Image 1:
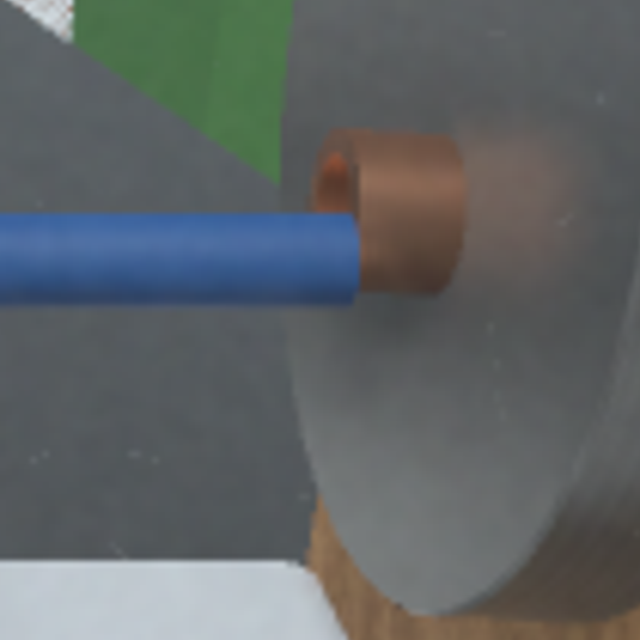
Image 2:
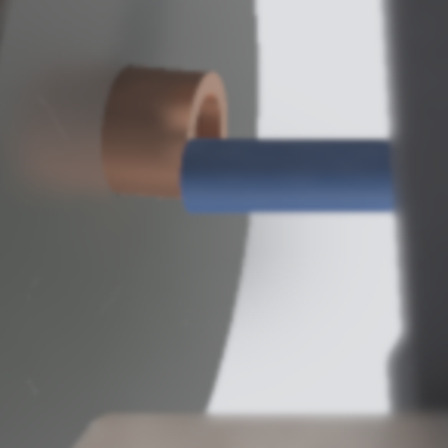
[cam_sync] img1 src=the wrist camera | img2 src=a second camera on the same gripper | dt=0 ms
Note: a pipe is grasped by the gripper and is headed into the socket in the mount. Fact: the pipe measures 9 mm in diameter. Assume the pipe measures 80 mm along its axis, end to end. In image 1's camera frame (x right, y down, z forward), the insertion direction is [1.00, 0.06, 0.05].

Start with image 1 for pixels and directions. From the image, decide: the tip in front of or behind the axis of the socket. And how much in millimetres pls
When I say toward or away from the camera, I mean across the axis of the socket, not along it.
in front, 14.5 mm

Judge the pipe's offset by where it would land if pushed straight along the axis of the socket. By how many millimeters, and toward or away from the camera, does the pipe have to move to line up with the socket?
14.5 mm away from the camera.

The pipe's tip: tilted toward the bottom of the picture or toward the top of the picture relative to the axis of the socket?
up

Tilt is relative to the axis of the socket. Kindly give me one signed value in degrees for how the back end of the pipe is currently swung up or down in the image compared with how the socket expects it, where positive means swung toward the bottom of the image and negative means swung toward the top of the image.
+4°

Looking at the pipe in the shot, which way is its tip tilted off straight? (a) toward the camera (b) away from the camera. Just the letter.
a

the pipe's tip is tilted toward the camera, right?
yes

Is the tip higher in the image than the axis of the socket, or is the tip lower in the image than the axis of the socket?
lower
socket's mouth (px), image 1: [332, 208]
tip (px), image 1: [347, 260]
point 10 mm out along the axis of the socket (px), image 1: [236, 202]
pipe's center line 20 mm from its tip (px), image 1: [137, 260]
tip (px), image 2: [191, 175]
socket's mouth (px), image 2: [207, 136]
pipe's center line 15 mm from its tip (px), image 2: [315, 175]
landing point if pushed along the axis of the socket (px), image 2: [167, 173]
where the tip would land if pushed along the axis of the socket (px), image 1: [377, 261]
